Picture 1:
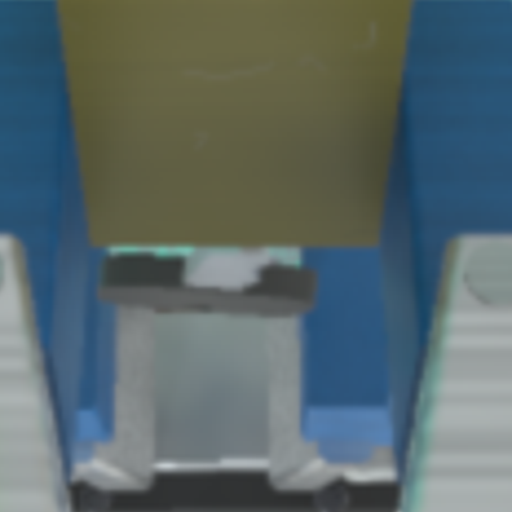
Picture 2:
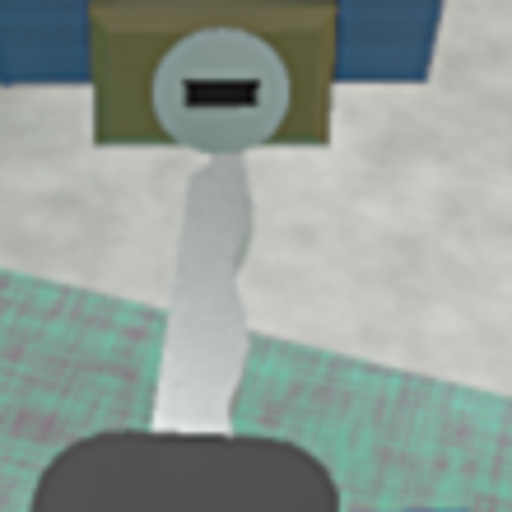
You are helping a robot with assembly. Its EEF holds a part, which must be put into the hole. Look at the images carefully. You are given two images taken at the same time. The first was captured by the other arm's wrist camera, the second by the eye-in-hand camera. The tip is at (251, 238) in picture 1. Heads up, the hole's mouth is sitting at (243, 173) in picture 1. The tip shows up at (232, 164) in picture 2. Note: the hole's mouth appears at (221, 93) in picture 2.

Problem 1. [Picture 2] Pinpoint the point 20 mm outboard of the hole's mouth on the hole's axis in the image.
(225, 186)
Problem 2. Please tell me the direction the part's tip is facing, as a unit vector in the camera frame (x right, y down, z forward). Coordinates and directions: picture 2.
[0.11, -0.84, 0.53]
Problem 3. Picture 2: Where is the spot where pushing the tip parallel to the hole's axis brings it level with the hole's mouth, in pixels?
(229, 103)
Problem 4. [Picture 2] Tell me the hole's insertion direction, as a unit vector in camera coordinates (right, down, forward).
[0.00, -0.59, 0.81]
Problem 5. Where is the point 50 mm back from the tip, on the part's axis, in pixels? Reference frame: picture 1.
(200, 291)
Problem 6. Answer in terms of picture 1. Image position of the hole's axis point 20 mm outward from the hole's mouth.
(242, 282)
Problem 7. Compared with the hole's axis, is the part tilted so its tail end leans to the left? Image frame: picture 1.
yes
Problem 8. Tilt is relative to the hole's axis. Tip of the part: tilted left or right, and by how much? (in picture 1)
Right by 7°
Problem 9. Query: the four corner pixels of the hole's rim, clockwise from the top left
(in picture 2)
(182, 78), (259, 78), (259, 107), (182, 108)
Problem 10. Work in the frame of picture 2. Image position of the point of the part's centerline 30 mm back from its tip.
(197, 434)
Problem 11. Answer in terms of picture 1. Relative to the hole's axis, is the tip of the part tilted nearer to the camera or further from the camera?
nearer
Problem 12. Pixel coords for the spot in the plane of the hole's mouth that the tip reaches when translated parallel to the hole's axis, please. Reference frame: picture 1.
(253, 162)
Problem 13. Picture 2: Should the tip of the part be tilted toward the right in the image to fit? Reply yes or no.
no
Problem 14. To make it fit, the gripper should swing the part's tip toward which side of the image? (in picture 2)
Left
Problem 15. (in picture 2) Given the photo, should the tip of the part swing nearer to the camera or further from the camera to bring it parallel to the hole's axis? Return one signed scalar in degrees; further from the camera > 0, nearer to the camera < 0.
21
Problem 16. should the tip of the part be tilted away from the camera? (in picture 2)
yes
